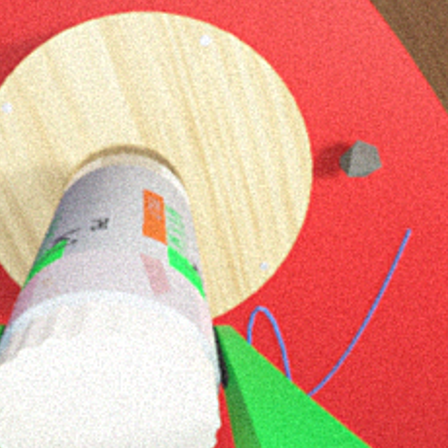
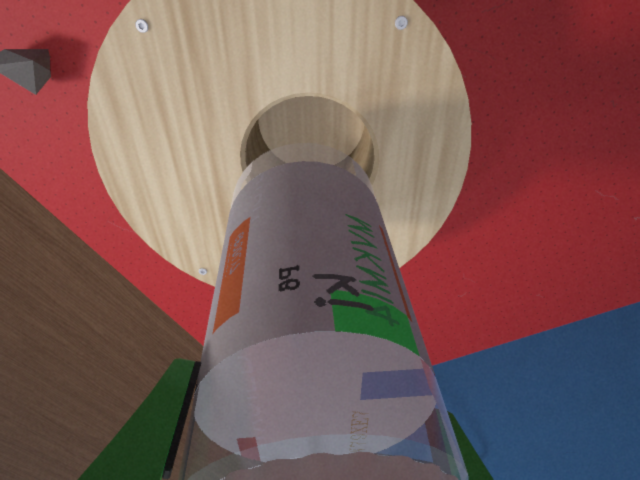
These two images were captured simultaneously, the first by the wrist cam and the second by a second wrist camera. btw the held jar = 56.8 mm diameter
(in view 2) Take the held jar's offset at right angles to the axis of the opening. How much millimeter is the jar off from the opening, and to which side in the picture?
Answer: 1.5 mm to the left
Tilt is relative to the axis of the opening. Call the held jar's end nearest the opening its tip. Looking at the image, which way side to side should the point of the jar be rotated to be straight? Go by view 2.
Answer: Right
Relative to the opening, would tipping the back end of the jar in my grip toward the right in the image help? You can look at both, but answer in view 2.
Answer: No
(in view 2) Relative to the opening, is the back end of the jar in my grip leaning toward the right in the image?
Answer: Yes
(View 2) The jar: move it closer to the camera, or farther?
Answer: Closer
